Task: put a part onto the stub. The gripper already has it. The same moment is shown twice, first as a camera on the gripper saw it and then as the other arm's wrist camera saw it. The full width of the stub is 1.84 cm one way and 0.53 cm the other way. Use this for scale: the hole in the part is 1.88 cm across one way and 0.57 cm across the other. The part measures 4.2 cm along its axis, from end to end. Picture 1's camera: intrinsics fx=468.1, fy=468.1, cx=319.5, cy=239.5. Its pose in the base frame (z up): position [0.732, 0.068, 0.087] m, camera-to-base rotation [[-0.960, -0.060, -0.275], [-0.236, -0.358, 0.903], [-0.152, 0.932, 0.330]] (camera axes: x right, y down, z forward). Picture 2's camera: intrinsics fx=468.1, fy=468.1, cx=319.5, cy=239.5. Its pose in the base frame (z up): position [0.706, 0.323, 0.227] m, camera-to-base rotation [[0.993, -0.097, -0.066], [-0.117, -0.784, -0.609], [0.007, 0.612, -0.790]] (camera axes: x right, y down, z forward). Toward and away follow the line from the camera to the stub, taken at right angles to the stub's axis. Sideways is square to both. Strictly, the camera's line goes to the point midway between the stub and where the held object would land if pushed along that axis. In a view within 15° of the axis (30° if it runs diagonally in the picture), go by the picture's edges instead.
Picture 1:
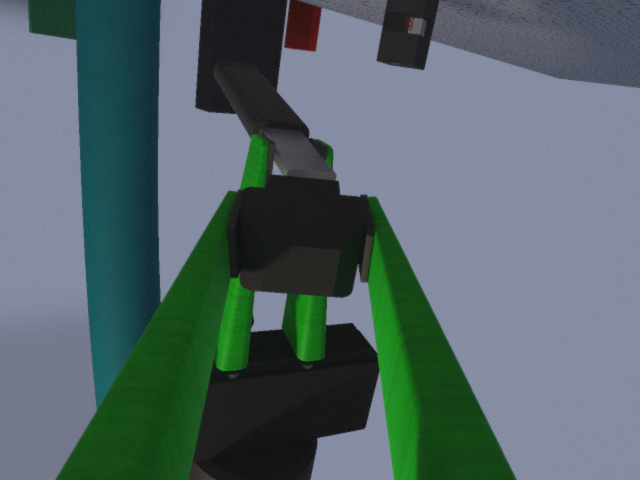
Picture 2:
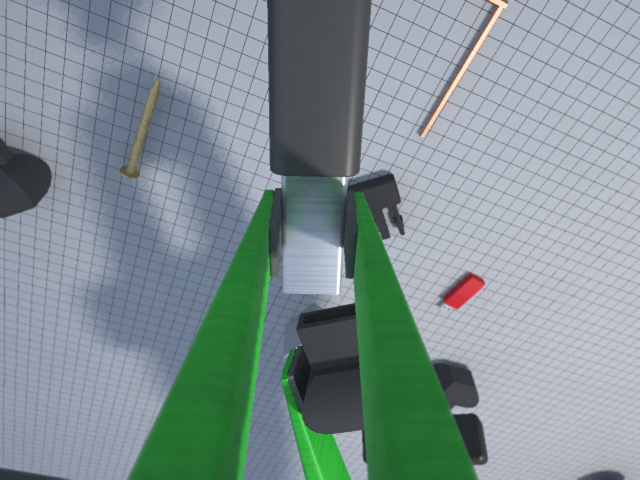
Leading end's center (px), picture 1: (302, 189)
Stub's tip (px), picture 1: (311, 177)
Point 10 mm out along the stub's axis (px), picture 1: (321, 191)
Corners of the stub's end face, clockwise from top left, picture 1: (288, 168), (337, 172), (334, 186), (285, 183)
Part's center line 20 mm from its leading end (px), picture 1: (301, 223)
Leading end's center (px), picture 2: (330, 314)
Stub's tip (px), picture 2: (311, 289)
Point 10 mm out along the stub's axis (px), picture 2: (310, 315)
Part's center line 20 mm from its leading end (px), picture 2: (347, 364)
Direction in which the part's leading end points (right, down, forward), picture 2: [-0.29, -0.89, -0.36]
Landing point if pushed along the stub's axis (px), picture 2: (331, 289)
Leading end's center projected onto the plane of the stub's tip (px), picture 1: (294, 177)

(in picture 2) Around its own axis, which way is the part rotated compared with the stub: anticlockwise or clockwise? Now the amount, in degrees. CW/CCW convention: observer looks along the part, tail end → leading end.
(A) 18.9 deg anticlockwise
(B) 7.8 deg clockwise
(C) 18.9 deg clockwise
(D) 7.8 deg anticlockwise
D

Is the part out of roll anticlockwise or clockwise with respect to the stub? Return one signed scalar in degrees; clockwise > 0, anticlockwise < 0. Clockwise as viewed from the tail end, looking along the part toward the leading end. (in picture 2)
-7.8

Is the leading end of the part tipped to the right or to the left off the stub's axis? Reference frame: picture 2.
Left

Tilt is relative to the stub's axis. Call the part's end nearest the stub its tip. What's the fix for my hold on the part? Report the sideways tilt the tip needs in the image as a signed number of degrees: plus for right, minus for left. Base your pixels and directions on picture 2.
18.7°

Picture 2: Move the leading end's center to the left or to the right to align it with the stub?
Left

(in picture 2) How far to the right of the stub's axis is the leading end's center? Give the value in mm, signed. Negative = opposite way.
+6.4

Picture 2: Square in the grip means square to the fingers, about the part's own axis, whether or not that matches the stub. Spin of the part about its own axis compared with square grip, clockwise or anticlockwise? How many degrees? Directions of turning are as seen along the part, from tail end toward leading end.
3.4 deg clockwise

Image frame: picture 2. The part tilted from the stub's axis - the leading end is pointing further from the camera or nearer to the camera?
Further

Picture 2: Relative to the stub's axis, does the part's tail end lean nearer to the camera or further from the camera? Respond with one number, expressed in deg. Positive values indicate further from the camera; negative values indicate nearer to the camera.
-3.4
